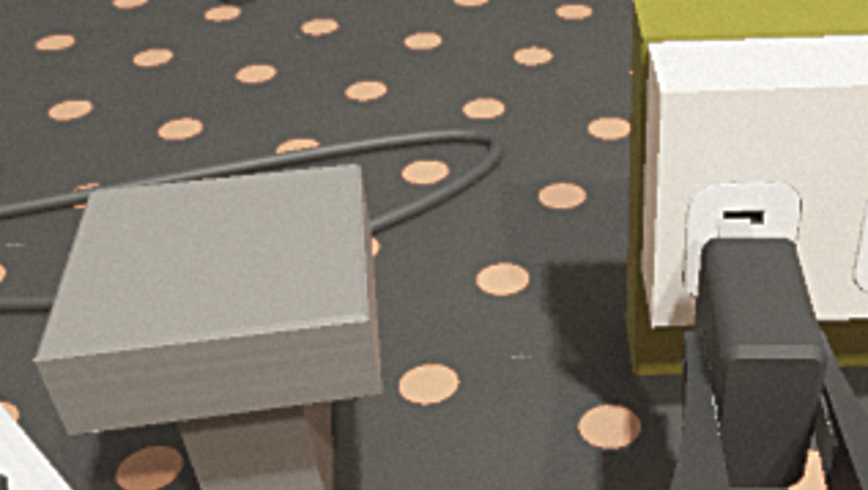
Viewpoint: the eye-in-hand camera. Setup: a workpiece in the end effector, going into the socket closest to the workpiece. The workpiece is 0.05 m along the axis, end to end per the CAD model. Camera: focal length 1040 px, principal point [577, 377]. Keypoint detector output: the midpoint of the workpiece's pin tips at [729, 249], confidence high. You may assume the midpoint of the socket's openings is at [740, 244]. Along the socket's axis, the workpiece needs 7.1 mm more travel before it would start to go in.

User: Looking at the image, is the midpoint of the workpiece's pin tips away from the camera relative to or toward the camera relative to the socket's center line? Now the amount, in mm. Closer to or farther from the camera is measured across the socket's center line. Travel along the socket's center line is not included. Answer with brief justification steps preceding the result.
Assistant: Tip at [729, 249], socket at [740, 244]
Gap along the axis ≈ 7.1 mm
Pushed straight in, it lands at [723, 230]
Its miss has a component of 18.8 px toward the camera
Scale that way ≈ 4.09 px/mm
Offset = 18.8 / 4.09 = 4.6 mm
Answer: 4.6 mm toward

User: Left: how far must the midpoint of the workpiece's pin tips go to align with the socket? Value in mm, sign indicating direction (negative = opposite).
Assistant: -2.4

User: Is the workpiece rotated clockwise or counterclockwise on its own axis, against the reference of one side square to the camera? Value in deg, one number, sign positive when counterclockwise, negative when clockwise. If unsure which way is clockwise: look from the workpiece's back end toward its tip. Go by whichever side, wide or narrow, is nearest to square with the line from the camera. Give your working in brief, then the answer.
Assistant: Across its tip, its midline runs from [713, 249] to [745, 249]
Square to the camera, that would run from [713, 253] to [745, 246]
So it's rolled about 15° clockwise
Answer: -15

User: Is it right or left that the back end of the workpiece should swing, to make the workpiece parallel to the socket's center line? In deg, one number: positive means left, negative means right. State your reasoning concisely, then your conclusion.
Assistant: Tip at [729, 249]
50 mm back along its center line: [764, 425]
If it were straight, that would be at [780, 425]
The difference has a component of 15.3 px left
At about 6.38 px/mm, that's 15.3 / 6.38 = 2.4 mm
Its back end leans asin(2.4 / 50) = 3° that way, so its tip points right
Answer: -3
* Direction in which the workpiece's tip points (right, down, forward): [0.00, -0.65, 0.76]
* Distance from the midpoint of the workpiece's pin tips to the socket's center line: 5.2 mm
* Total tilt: 3°
